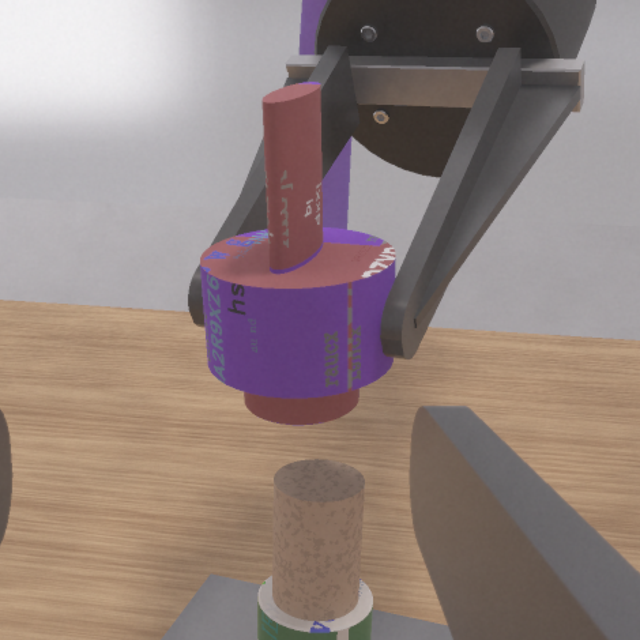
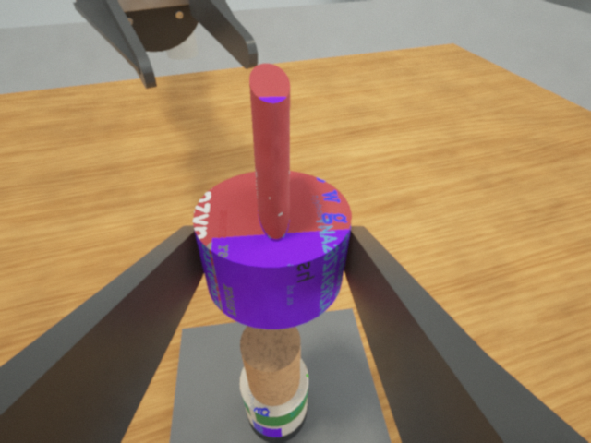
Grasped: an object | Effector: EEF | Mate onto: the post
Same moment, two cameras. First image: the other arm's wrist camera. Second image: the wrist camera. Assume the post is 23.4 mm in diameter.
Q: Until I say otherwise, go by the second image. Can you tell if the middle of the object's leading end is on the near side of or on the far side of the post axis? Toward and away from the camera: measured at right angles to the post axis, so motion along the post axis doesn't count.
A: far side

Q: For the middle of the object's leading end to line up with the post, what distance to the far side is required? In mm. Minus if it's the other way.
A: -5.3

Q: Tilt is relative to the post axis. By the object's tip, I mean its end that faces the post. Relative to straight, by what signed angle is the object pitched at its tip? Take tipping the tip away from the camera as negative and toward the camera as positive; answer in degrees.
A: +4°

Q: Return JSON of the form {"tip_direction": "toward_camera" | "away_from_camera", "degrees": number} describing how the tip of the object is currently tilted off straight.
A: {"tip_direction": "toward_camera", "degrees": 4}

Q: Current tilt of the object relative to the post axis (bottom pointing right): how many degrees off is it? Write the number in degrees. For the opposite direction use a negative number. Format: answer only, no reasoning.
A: -1

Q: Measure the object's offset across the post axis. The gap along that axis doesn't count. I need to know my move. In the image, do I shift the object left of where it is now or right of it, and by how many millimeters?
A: Left of it, 3.5 mm

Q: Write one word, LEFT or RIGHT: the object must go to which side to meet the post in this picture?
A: LEFT
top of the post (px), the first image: (319, 479)
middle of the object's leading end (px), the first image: (301, 398)
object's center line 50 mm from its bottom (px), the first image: (295, 195)
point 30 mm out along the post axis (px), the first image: (322, 370)
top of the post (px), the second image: (270, 341)
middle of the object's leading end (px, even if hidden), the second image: (275, 292)
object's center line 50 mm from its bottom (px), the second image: (272, 167)
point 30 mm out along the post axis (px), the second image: (265, 297)
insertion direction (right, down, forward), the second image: [0.00, 0.72, 0.69]
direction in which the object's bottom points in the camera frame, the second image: [-0.02, 0.77, 0.63]
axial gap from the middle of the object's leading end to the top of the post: 24.2 mm
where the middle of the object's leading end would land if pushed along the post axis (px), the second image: (278, 327)
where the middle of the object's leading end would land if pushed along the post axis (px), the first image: (299, 486)

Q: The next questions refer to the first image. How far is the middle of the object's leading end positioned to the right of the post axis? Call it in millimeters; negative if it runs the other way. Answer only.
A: -5.0

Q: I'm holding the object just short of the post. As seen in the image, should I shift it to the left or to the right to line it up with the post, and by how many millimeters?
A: To the right, 5.0 mm

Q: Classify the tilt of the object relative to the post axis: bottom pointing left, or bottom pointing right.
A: right

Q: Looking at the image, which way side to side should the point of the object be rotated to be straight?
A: Left
